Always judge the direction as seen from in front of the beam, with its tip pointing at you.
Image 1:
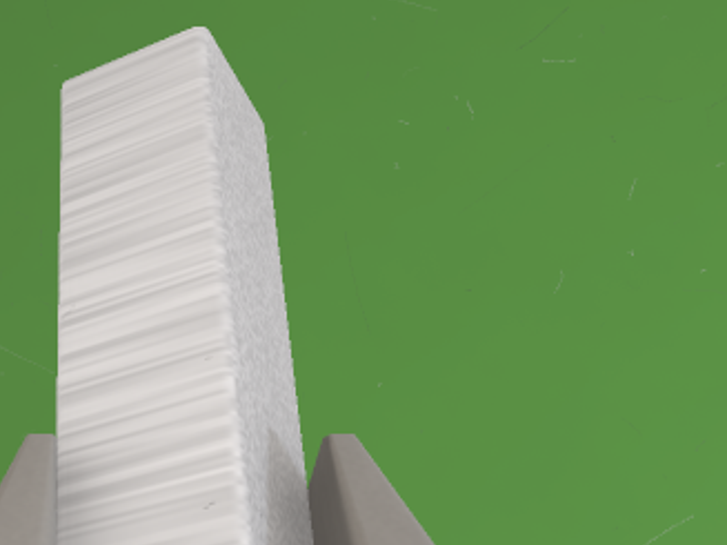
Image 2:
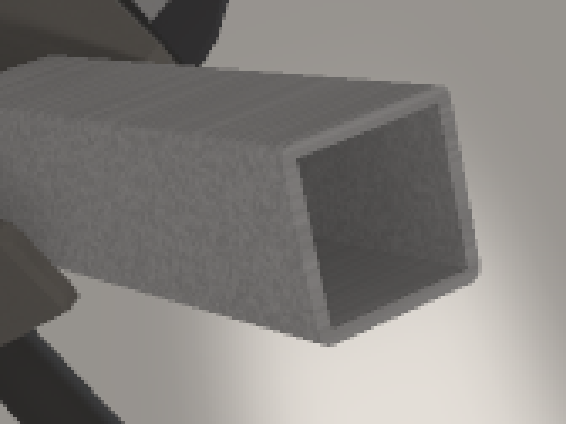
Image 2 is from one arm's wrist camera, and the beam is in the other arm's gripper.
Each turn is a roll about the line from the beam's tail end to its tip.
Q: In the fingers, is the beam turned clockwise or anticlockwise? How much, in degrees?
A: clockwise, 28.9°
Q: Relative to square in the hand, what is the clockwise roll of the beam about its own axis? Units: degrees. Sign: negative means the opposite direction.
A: 28.9
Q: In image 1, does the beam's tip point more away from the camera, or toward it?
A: away
